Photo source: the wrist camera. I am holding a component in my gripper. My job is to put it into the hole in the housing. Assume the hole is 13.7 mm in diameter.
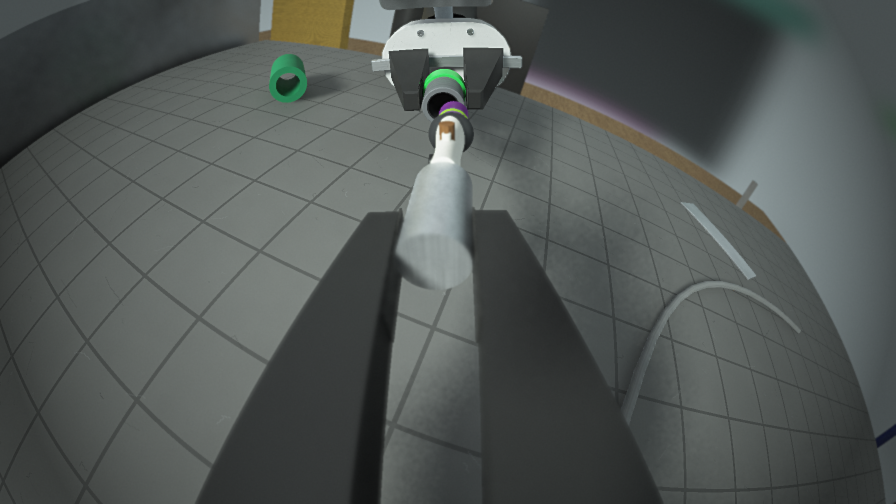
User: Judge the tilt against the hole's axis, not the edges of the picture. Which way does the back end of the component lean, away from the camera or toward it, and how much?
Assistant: Toward the camera, 3.9 degrees.
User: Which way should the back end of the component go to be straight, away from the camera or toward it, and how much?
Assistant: Away from the camera, 3.9 degrees.
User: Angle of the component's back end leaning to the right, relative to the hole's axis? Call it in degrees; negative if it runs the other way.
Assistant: -2.9
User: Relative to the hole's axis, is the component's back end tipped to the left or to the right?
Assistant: Left
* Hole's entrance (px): (443, 107)
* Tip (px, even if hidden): (453, 114)
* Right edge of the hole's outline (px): (458, 107)
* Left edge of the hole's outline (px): (428, 106)
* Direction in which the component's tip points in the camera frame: [0.06, -0.67, 0.74]
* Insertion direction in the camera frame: [0.01, -0.72, 0.70]
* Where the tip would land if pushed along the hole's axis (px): (453, 107)
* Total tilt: 4.8°
